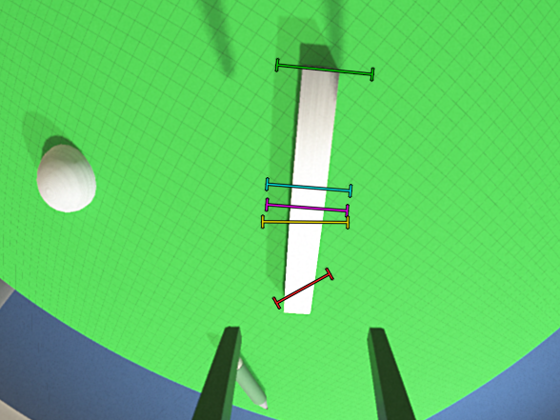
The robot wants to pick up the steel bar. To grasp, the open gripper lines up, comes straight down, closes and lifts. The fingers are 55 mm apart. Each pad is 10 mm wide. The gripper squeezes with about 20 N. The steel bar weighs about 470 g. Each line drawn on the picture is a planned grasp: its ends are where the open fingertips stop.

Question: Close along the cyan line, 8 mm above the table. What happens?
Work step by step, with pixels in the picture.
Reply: Open fingertips: (267, 184) and (350, 190)
Way in: clear.
The fingers overlap it by 8 mm from their tips.
Width at the pads: 20 mm
Once gripped, the pads press on it head-on.
Weight: about 470 g
Center of mass: (306, 208), 16 mm horizontally from the middle of where it's gripped
The pads can hold that.
Answer: It's held firmly, and lifts cleanly.
